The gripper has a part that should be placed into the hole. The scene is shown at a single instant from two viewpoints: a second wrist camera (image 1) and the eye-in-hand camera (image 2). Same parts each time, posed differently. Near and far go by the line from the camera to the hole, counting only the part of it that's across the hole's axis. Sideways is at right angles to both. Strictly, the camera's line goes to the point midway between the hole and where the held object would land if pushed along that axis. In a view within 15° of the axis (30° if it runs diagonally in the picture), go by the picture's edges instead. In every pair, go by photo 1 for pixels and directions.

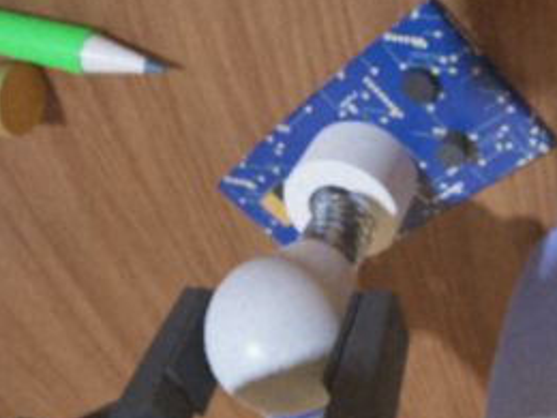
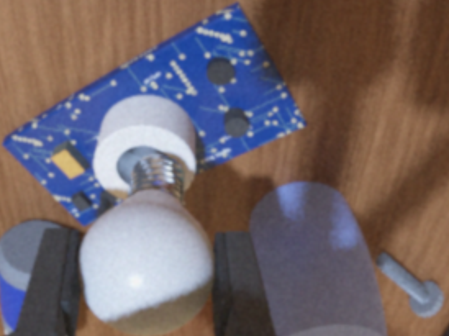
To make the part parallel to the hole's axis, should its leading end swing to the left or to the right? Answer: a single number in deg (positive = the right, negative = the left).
-2
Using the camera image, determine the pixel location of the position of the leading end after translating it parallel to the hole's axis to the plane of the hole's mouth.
(353,206)

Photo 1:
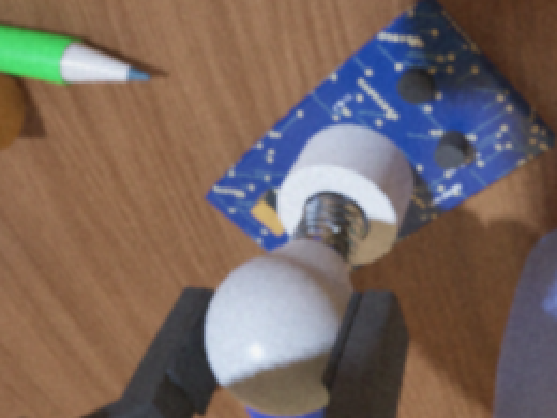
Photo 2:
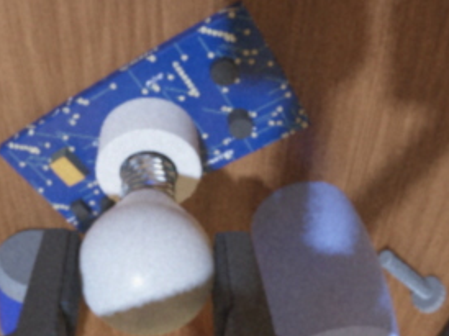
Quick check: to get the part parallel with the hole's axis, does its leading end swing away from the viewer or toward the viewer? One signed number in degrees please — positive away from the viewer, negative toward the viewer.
0
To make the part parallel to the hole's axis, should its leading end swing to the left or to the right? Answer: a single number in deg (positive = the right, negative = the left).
0
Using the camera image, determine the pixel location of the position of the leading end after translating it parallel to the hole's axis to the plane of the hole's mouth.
(335,219)
